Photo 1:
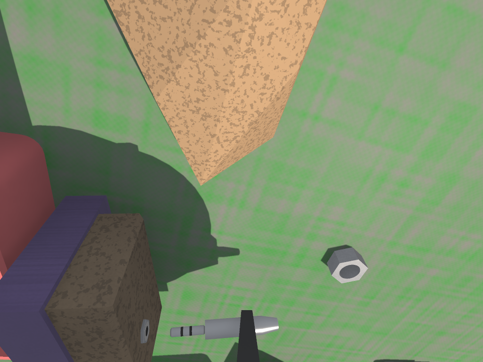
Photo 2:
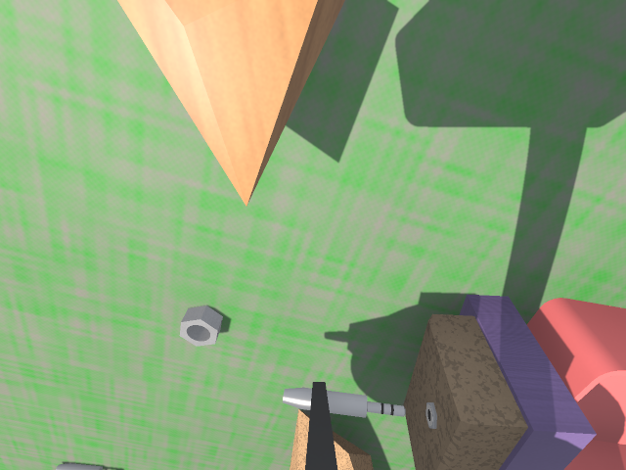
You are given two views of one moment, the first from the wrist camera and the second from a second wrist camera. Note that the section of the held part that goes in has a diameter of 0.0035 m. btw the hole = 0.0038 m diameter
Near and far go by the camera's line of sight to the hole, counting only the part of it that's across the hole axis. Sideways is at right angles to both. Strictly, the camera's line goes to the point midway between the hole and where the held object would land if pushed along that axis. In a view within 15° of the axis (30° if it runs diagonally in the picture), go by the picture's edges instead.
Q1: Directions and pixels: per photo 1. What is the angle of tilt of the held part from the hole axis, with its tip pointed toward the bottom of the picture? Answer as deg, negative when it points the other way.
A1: 2

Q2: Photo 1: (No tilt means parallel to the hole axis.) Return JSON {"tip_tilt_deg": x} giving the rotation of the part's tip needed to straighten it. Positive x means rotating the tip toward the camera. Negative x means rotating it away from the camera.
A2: {"tip_tilt_deg": -3}

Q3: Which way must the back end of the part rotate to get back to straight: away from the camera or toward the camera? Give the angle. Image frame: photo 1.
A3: Toward the camera, 3°

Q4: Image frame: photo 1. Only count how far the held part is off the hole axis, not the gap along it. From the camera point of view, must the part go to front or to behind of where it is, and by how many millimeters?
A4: To front, 1.3 mm
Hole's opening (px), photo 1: (146, 331)
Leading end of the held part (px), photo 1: (170, 332)
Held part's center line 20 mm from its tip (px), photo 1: (219, 328)
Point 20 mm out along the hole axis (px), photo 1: (196, 329)
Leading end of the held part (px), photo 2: (404, 411)
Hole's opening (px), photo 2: (429, 415)
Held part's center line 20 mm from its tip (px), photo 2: (349, 404)
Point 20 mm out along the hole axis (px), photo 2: (374, 411)
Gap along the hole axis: 9.2 mm
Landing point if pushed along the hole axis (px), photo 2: (430, 412)
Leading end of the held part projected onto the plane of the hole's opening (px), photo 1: (147, 333)
